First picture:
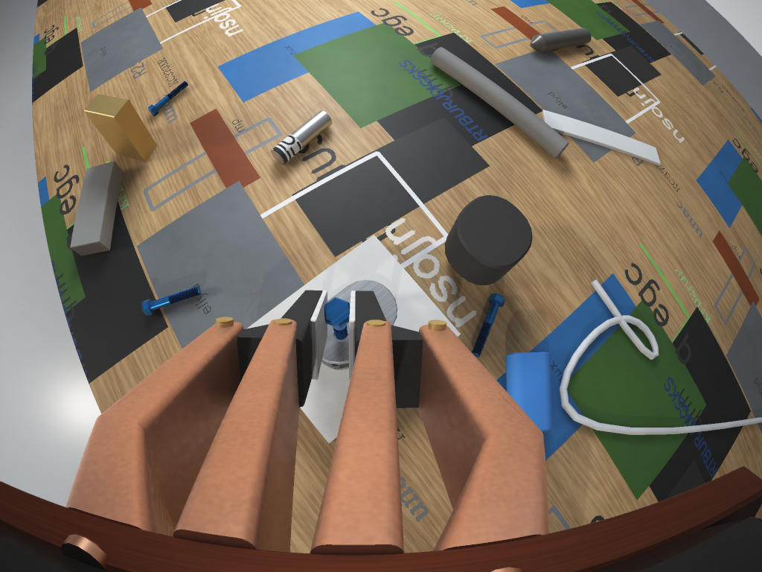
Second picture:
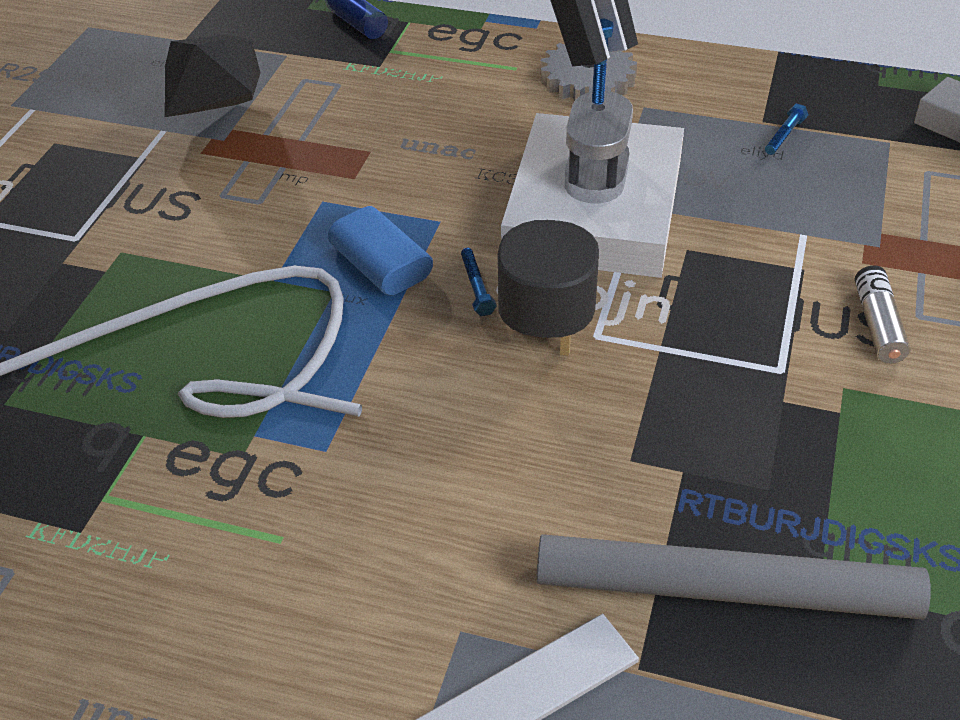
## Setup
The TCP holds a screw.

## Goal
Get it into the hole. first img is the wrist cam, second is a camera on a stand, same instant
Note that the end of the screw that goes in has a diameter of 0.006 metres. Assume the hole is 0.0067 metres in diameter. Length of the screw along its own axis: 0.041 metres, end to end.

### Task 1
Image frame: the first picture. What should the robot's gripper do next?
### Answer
It's lined up and straight, so slide it straight in.
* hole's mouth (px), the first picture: [340, 334]
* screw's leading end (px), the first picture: [341, 333]
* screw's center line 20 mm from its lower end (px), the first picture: [339, 324]
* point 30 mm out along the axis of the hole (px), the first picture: [338, 320]
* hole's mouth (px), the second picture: [598, 107]
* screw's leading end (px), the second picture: [597, 101]
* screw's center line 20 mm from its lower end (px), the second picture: [600, 64]
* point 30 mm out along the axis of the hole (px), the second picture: [601, 51]
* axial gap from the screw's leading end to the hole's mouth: 3 mm
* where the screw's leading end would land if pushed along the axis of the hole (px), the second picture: [597, 107]
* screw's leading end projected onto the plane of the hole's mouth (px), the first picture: [341, 335]
